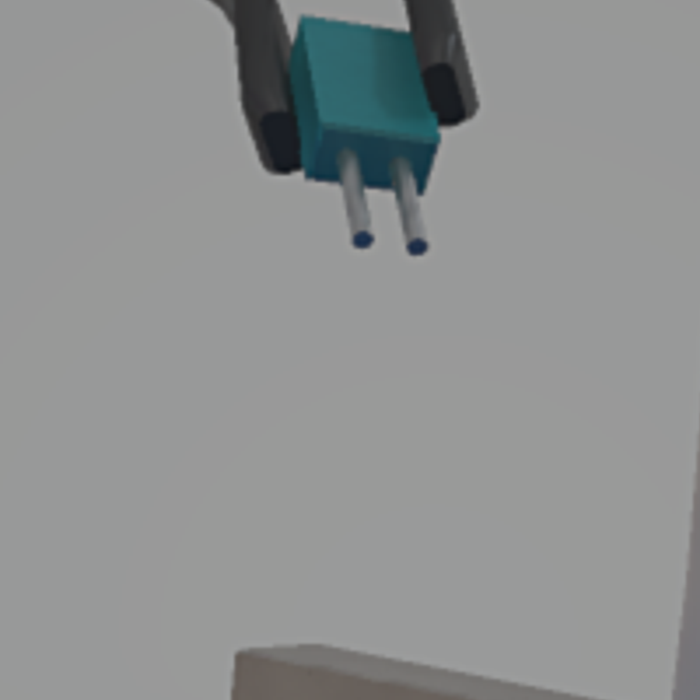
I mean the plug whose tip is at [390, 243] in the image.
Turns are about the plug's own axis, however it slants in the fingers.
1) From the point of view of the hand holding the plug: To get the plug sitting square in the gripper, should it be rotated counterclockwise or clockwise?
Clockwise
